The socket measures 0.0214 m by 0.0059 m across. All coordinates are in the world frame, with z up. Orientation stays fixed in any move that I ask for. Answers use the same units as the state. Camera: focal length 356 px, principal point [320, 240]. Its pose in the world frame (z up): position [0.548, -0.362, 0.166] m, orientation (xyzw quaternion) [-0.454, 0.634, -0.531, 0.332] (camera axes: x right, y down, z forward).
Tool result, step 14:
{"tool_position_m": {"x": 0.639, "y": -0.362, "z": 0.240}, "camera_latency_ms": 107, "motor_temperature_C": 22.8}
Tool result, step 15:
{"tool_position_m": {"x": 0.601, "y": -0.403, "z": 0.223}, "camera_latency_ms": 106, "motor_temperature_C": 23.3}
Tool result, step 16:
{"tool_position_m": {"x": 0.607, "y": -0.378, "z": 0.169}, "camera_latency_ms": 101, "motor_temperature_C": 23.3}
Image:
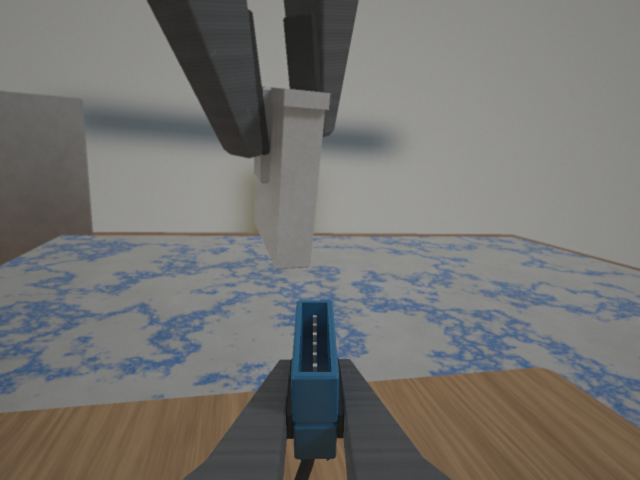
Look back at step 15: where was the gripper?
{"x": 0.601, "y": -0.403, "z": 0.223}

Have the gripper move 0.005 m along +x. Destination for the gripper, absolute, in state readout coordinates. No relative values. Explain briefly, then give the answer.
Now at {"x": 0.607, "y": -0.378, "z": 0.169}
Move by {"x": 0.005, "y": 0.000, "z": 0.000}
x: 0.607 + 0.005 = 0.612
y: -0.378 + 0.000 = -0.378
z: 0.169 + 0.000 = 0.169
Answer: {"x": 0.612, "y": -0.378, "z": 0.169}
